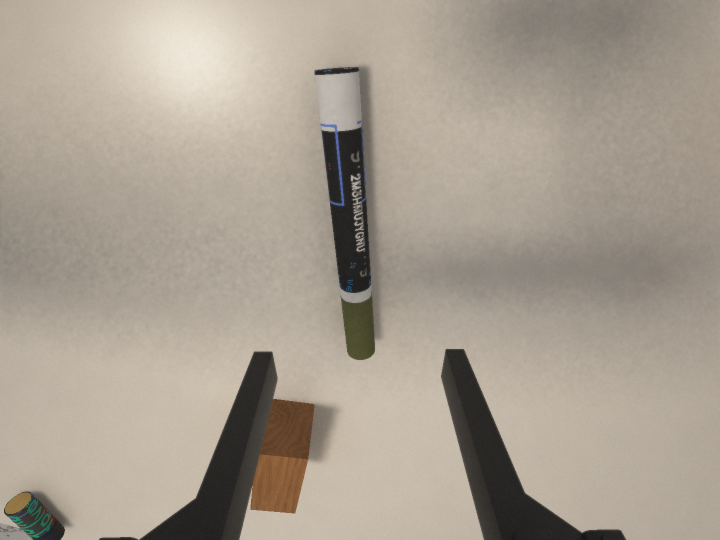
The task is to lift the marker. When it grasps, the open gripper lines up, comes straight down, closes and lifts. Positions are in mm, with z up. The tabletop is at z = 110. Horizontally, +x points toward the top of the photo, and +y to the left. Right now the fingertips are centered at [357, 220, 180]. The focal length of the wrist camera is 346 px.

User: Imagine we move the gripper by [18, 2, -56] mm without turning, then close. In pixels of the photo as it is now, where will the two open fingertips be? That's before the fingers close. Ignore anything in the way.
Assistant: [290, 242] and [417, 241]

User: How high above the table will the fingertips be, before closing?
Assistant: 14 mm

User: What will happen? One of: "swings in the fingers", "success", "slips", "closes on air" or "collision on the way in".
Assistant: slips
